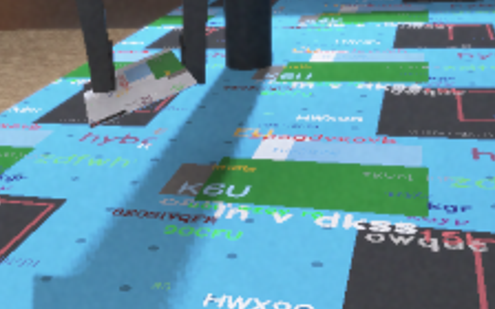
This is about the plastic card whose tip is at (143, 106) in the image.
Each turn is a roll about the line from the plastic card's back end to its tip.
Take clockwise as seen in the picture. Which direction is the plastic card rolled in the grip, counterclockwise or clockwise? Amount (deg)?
17° counterclockwise
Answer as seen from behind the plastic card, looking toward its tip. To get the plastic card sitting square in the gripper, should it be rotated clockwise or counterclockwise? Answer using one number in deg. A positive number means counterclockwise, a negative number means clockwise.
+17
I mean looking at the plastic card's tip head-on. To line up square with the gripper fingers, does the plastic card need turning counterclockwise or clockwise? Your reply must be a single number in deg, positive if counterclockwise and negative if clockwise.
-17
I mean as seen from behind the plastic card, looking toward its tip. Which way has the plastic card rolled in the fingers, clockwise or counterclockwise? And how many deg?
17° clockwise
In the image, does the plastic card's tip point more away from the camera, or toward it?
Toward
